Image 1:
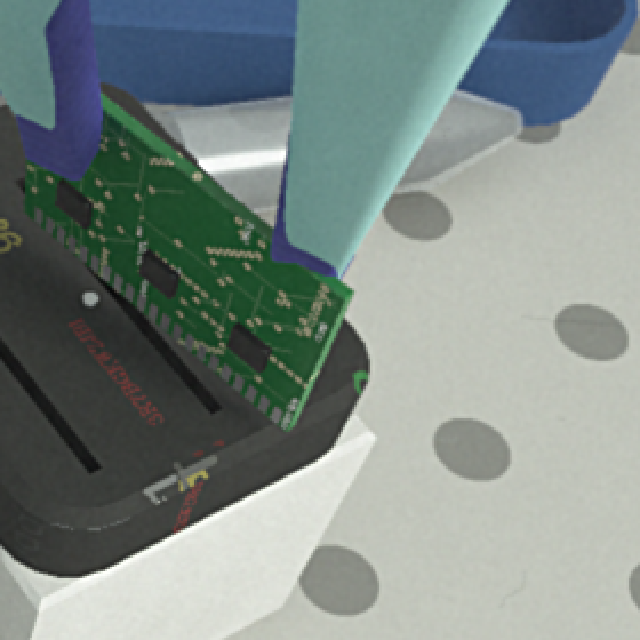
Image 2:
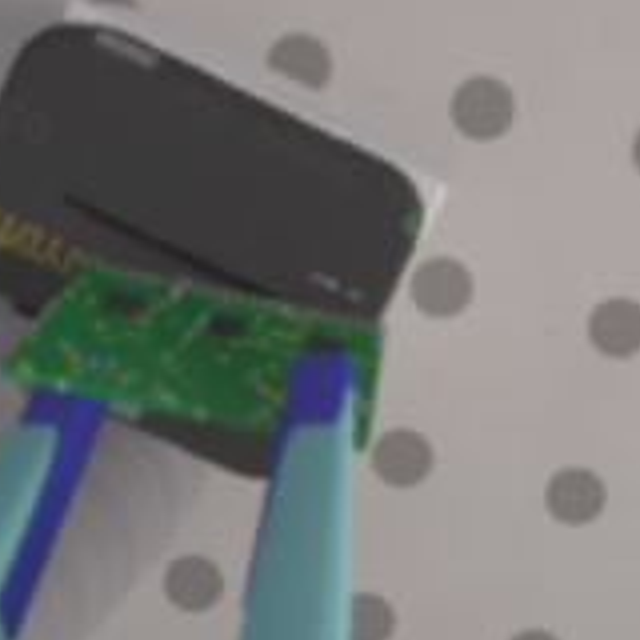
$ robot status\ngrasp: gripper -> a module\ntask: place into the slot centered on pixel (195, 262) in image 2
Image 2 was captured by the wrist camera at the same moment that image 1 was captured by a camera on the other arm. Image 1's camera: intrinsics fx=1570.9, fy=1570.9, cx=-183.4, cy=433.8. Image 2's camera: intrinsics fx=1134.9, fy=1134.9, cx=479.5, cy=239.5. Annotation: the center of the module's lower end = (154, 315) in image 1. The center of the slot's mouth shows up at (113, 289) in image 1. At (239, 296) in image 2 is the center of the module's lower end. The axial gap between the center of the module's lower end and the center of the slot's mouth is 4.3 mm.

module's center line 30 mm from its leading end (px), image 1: (182, 186)
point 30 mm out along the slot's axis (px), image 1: (158, 125)
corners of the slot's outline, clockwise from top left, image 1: (14, 181), (25, 176), (223, 408), (211, 414)
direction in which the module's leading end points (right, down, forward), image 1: [0.09, 0.40, 0.91]
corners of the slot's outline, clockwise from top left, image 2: (61, 191), (332, 321), (327, 332), (56, 203)
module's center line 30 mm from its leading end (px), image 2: (193, 395)
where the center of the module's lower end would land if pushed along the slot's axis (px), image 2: (245, 291)
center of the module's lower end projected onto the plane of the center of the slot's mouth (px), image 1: (147, 335)
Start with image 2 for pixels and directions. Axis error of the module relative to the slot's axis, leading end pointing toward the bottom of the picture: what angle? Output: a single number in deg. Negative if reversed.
-12
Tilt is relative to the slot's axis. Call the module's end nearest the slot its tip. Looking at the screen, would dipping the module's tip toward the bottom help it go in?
Yes
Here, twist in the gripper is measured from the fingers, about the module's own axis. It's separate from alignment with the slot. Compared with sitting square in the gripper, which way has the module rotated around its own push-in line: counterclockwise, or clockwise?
It has rotated clockwise, by 14 degrees.
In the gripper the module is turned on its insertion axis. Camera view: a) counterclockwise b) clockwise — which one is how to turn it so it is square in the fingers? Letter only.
a
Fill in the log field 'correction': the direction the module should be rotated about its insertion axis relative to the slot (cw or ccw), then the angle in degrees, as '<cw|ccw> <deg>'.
cw 13
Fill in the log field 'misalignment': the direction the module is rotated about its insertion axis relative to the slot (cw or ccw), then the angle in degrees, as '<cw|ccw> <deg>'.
ccw 13
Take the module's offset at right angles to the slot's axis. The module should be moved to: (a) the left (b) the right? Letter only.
a
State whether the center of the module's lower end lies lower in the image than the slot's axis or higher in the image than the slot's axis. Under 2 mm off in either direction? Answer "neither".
lower
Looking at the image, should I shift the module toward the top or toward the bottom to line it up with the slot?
Shift it toward the top of the image.
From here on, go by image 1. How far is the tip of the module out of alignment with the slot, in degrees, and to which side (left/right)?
3 degrees, right
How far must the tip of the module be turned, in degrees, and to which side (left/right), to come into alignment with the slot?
3 degrees, left
